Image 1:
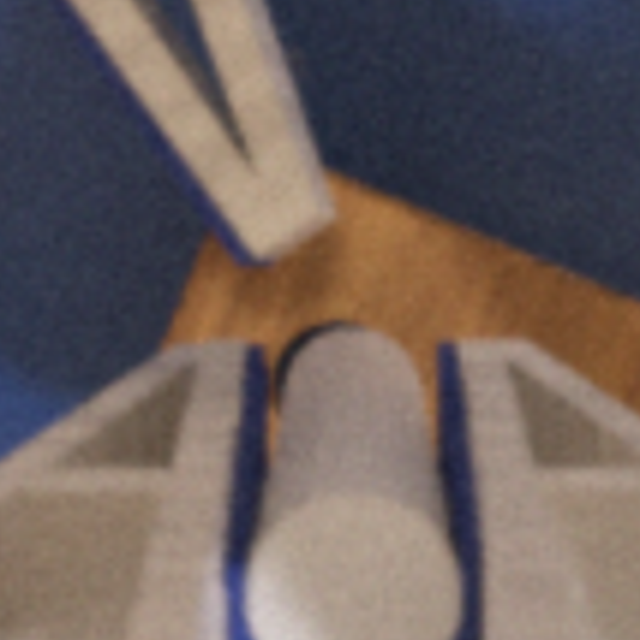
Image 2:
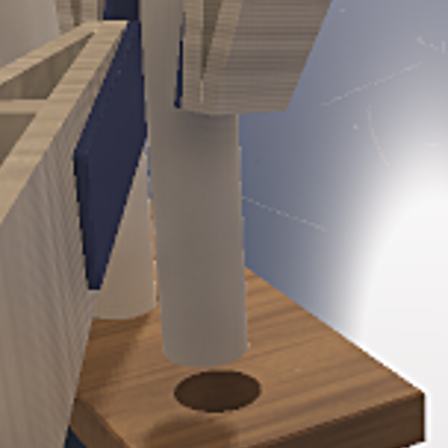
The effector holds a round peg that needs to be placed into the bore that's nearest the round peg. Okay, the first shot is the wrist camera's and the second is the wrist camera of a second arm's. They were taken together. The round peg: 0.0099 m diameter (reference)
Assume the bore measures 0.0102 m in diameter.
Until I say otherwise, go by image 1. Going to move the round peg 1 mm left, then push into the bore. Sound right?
Yes. It's already straight, so go ahead.
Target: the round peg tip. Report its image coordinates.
(352, 395)
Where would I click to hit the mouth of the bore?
(337, 388)
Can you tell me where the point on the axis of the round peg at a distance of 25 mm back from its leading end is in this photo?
(353, 458)
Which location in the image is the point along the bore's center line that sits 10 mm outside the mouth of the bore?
(336, 409)
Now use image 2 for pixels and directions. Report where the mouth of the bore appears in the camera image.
(217, 390)
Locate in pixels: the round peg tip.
(205, 347)
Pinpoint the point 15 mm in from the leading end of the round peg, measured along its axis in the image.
(198, 227)
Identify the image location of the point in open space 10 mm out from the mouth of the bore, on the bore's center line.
(213, 314)
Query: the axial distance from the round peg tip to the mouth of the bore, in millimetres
6
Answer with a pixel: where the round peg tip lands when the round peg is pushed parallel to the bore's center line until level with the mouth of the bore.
(208, 389)
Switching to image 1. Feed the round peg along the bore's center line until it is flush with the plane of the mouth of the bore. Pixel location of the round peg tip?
(352, 383)
